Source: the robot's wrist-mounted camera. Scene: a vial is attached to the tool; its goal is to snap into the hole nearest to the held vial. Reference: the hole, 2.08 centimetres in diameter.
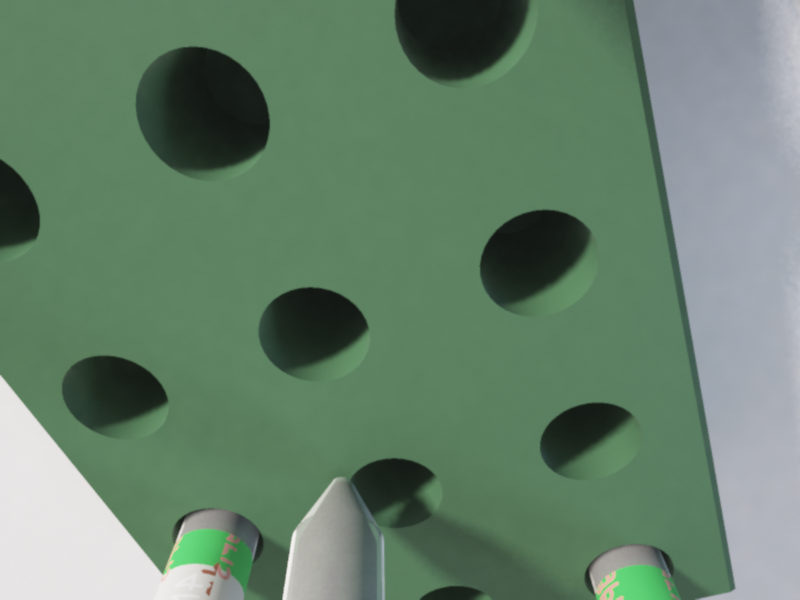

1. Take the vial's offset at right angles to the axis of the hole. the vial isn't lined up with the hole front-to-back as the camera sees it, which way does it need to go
back, away from the camera

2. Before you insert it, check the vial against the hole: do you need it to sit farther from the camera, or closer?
Farther

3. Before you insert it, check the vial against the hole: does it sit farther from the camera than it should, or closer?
Closer

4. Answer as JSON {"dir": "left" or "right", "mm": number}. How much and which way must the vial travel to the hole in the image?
{"dir": "right", "mm": 11}

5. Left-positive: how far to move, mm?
-11 mm

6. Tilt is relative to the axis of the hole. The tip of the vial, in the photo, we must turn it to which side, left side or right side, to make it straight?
right

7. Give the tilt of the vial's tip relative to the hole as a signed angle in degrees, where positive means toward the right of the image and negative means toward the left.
-2°

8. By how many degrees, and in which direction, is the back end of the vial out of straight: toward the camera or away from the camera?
2°, toward the camera

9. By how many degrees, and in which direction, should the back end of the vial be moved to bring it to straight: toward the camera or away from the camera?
2°, away from the camera

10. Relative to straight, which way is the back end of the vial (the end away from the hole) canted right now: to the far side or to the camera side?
Camera side
